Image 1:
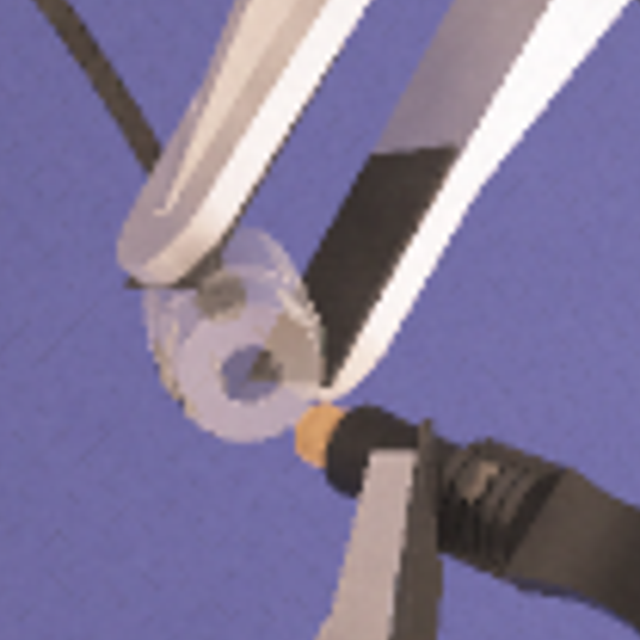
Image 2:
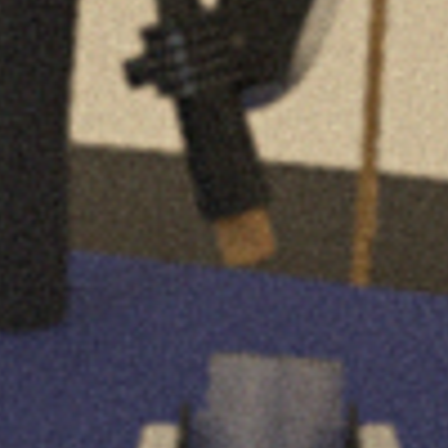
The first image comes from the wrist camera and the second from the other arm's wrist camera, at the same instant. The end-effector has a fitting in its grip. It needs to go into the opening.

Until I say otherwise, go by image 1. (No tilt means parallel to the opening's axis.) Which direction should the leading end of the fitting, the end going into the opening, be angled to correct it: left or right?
right
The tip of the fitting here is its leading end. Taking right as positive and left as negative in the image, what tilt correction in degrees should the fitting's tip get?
30°
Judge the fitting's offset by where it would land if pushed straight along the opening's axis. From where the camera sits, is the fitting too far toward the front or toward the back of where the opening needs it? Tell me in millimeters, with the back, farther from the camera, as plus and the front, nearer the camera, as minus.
+2.8 mm
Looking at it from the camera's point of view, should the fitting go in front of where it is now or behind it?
front
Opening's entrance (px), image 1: [249, 375]
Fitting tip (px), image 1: [316, 431]
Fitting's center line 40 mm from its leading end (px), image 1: [596, 549]
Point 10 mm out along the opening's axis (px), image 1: [263, 413]
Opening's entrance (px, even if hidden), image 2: [277, 359]
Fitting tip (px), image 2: [250, 256]
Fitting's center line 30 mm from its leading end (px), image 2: [189, 41]
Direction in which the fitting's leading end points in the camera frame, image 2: [0.26, 0.91, 0.31]
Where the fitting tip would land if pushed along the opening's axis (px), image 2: [243, 355]
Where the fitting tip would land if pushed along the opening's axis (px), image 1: [294, 380]
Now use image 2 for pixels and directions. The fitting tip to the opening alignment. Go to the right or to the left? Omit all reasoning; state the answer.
Right
